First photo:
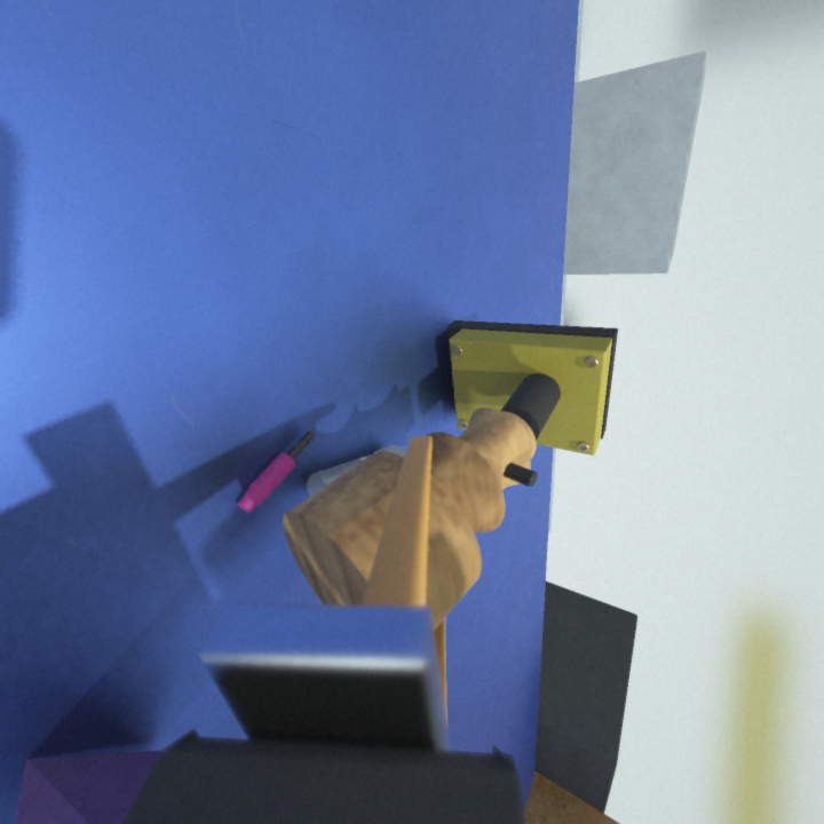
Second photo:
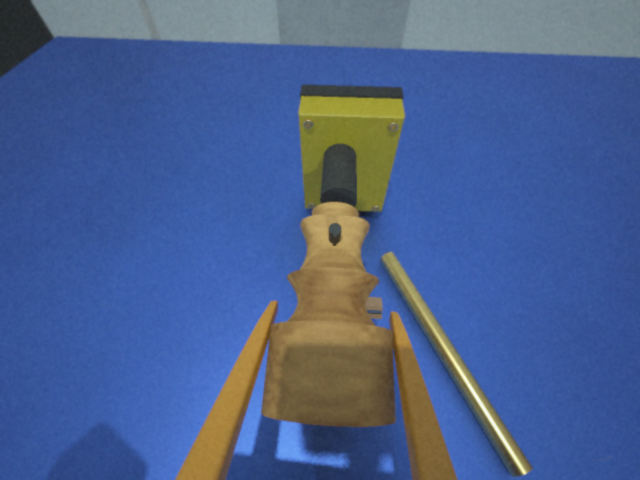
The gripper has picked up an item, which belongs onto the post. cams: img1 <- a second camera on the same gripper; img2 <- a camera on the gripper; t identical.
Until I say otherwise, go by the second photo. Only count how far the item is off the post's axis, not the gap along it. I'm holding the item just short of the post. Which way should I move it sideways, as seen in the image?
Right.
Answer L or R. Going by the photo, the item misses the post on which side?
L
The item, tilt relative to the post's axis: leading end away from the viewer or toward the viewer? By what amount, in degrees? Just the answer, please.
Toward, 12 degrees
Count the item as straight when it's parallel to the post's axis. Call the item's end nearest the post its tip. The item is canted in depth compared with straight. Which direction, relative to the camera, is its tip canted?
Toward the camera
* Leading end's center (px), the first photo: (510,436)
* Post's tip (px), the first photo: (516,427)
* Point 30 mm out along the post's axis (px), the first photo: (491,465)
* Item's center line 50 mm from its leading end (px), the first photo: (435,503)
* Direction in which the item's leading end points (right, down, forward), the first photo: [0.68, -0.44, 0.58]
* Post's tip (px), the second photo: (338,200)
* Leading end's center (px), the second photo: (335,213)
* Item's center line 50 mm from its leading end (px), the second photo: (331,307)
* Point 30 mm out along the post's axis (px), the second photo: (337,244)
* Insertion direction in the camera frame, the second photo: [0.06, -0.81, 0.58]
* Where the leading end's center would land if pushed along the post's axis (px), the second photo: (335,199)
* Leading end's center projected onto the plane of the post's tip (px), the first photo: (518,424)
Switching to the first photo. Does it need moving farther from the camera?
Yes.
